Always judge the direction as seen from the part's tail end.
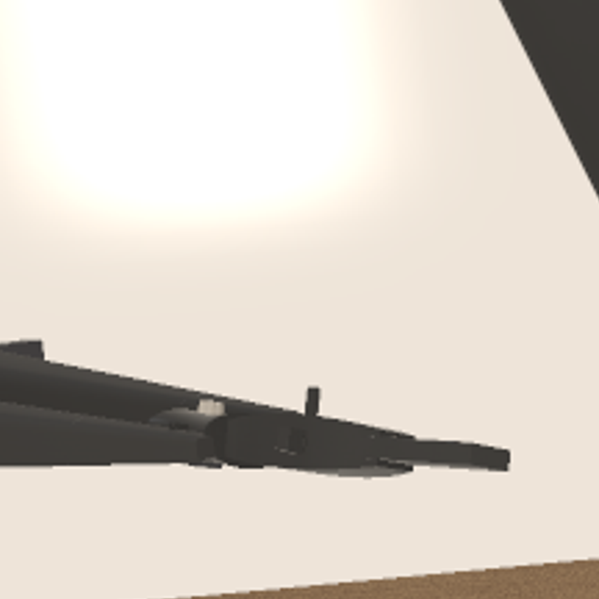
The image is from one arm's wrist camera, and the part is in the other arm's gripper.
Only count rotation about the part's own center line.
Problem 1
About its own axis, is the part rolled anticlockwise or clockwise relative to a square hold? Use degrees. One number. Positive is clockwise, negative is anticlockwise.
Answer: -17.5

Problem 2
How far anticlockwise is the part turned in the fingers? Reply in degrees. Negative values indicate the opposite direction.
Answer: 17.5
